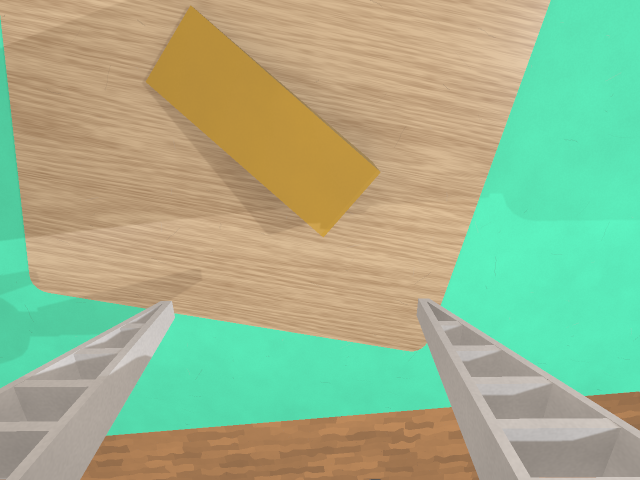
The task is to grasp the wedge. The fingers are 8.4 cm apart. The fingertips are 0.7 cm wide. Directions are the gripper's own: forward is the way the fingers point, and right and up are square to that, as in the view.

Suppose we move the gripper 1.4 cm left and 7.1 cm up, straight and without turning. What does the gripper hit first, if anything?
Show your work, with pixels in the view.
Path of the gripper's tip: (295, 308) to (234, 85)
Height above the table: 9.9 cm to 9.9 cm
Nothing is in the way.
Answer: Nothing

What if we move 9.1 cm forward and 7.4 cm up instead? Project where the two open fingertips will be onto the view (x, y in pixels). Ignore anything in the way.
(218, 85) and (385, 83)

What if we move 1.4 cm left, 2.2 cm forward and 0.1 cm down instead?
(159, 283) and (367, 281)
